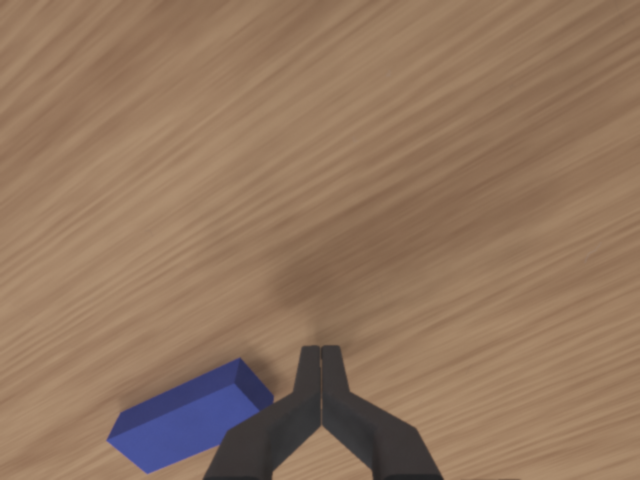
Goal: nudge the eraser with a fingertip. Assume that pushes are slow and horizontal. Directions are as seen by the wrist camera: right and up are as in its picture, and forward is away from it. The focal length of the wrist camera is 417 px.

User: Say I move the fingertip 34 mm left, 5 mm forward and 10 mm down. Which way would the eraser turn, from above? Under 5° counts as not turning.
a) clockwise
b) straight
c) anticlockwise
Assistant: c

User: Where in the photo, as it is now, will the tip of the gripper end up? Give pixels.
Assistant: (223, 388)

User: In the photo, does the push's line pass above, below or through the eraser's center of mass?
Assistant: Above it
